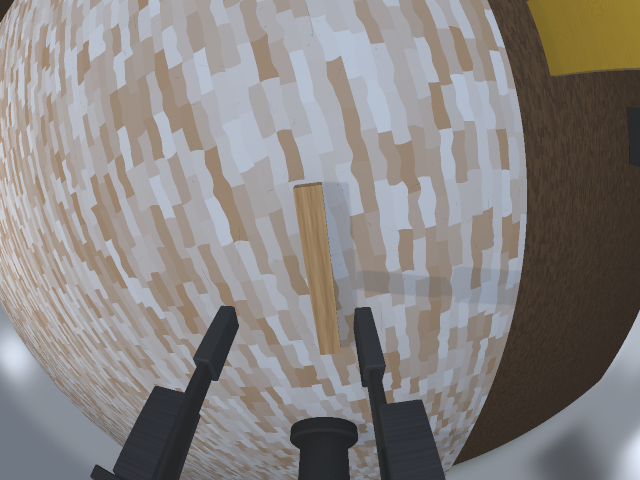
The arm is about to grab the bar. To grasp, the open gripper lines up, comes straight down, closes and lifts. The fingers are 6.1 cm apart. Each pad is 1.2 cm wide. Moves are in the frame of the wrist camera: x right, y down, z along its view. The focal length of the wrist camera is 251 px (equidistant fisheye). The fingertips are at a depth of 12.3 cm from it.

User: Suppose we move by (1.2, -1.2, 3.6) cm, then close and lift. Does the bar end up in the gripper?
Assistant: No.

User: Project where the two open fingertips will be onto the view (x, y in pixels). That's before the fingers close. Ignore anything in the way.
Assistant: (271, 284) and (365, 283)
